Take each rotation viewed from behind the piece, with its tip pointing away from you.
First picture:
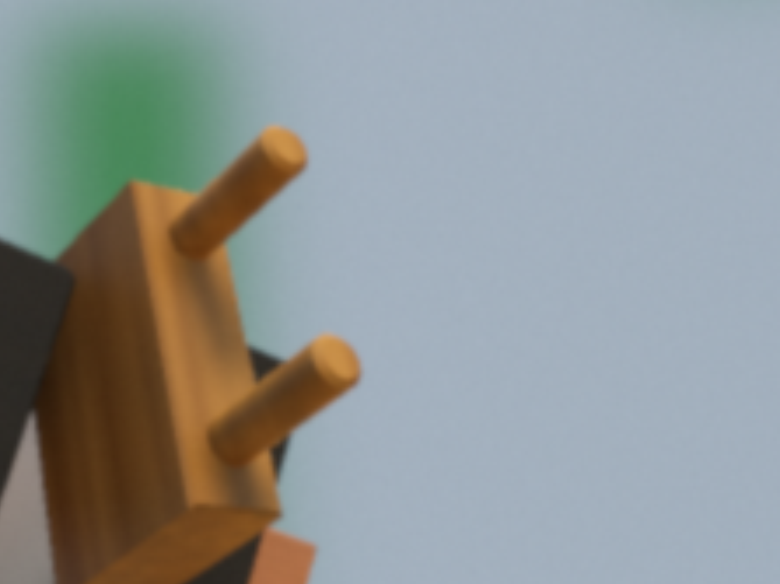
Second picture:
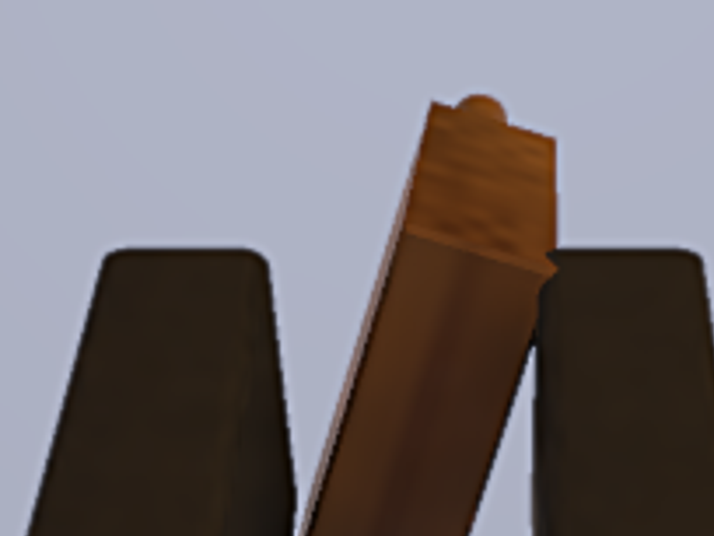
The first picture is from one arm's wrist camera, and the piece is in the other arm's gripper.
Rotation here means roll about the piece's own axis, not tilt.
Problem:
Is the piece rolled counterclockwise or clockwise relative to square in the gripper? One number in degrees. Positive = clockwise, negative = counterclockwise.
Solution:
17

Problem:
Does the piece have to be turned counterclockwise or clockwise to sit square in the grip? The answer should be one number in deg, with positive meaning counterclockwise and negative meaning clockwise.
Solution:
17
